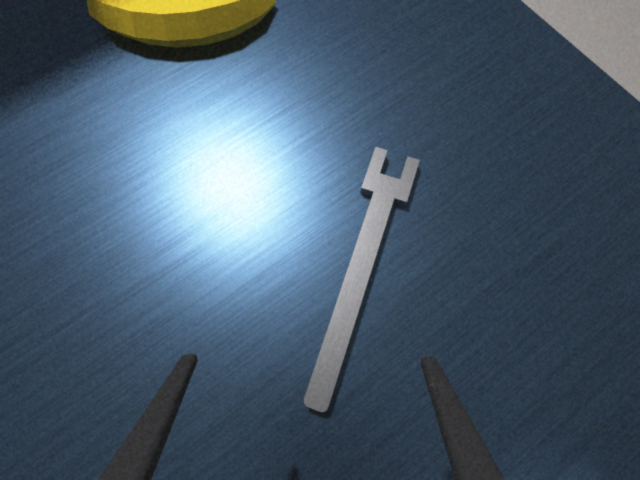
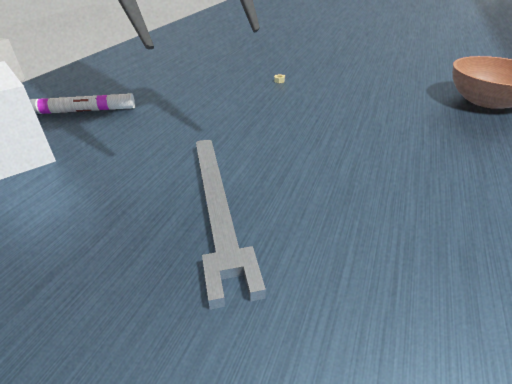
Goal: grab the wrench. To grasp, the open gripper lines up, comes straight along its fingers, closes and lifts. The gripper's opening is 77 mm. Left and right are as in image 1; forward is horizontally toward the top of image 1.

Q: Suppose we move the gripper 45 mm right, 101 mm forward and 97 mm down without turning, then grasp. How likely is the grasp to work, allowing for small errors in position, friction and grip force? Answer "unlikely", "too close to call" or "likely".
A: too close to call

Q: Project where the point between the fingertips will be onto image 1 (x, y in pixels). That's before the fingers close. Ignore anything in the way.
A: [381, 200]

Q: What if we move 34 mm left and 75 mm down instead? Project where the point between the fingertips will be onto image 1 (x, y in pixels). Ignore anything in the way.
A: [249, 358]

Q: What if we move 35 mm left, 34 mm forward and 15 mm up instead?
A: [202, 252]

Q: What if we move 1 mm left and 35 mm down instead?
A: [308, 358]

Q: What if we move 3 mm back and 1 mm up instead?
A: [308, 369]

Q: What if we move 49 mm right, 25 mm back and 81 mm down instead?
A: [406, 407]

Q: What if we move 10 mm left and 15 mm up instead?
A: [276, 358]

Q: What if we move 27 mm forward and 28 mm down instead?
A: [311, 294]
